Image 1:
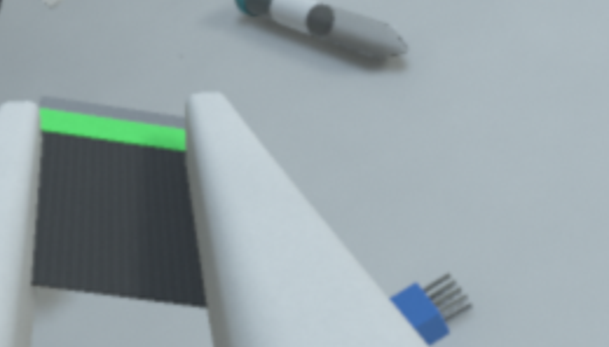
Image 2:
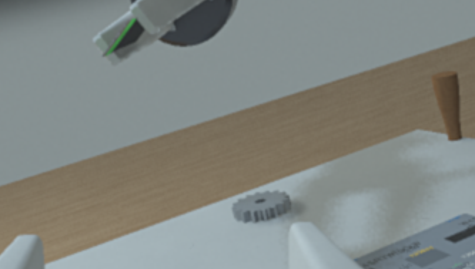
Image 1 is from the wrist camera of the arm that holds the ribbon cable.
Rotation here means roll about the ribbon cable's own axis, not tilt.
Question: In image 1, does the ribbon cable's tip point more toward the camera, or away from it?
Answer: away

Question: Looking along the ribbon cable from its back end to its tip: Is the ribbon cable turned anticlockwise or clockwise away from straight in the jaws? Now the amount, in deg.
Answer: clockwise, 12.1 deg

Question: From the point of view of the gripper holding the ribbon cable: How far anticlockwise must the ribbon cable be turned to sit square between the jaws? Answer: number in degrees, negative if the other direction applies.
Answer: 12.1

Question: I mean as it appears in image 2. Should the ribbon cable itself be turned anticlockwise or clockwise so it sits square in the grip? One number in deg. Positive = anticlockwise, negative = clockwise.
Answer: -12.1
